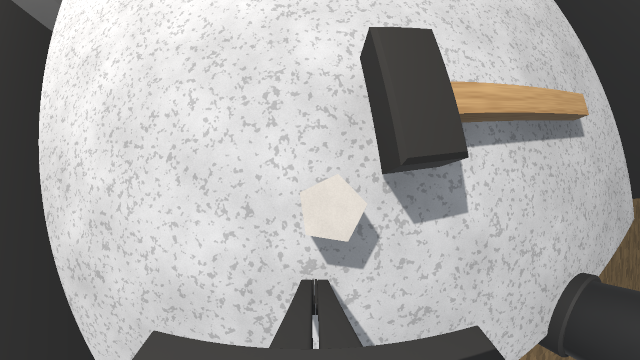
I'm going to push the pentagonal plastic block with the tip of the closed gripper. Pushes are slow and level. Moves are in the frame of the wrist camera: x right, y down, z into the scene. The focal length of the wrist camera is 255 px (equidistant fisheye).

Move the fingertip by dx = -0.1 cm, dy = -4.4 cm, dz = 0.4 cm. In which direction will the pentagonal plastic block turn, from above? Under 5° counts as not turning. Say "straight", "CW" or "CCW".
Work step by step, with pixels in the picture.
The push goes from [314, 284] to [313, 211].
In the picture, it goes mostly up.
The center of mass is at [330, 209].
The push's line passes left of the center of mass.
Pushing up, left of the center of mass, turns it clockwise.
Answer: CW
